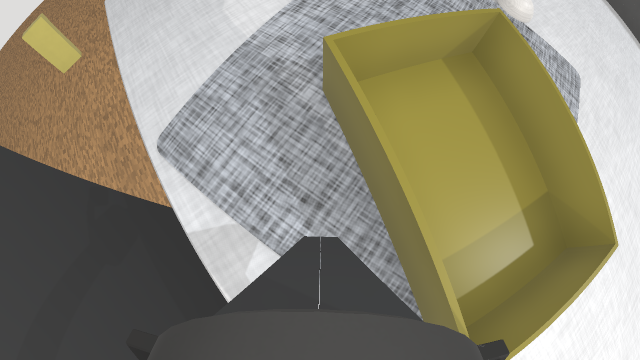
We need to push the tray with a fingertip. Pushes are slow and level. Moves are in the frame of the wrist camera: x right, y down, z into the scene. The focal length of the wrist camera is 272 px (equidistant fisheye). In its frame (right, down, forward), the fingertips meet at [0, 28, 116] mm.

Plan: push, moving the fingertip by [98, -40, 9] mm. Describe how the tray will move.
It slides along with almost no turn.

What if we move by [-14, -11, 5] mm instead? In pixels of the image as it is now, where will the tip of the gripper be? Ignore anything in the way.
[290, 216]

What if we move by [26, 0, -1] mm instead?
[380, 244]
